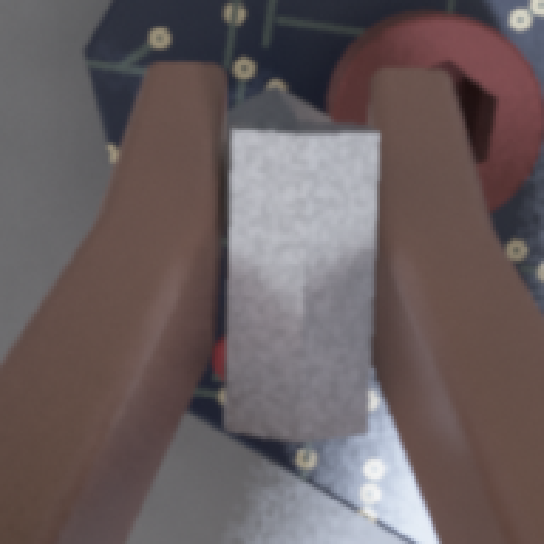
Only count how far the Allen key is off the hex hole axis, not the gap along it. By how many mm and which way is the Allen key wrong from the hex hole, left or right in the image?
14.2 mm left
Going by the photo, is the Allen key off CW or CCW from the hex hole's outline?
It's off 7° CCW.
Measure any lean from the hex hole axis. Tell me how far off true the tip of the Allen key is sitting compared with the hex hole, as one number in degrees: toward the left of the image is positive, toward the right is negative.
2°
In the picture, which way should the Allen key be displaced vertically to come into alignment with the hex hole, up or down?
Up
